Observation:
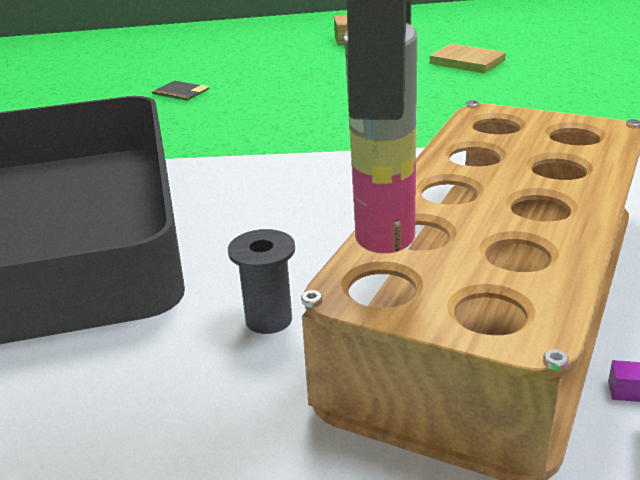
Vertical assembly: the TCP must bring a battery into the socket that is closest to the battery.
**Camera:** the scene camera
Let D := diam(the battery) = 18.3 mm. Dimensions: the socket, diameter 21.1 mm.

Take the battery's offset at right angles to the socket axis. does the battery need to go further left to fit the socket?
yes
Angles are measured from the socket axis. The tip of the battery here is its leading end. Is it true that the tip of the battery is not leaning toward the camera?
Yes
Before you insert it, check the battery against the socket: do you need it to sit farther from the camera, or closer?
Closer
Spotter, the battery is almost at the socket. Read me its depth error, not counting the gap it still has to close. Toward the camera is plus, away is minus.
-5 mm
